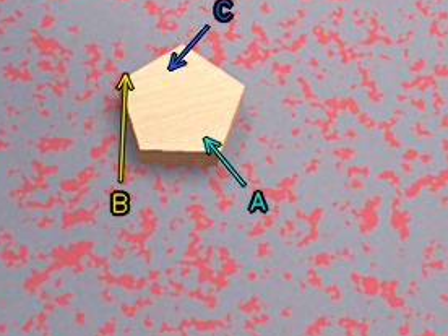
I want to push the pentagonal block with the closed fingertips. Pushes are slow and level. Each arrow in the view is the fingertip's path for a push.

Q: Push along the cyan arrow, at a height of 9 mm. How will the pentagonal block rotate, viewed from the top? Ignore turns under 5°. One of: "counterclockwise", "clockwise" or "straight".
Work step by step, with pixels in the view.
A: The push goes from (243, 184) to (205, 138).
In the view, it goes mostly up.
The center of mass is at (180, 109).
The push's line passes through the center of mass.
Pushing up, through the center of mass, slides it with almost no turn.
Answer: straight
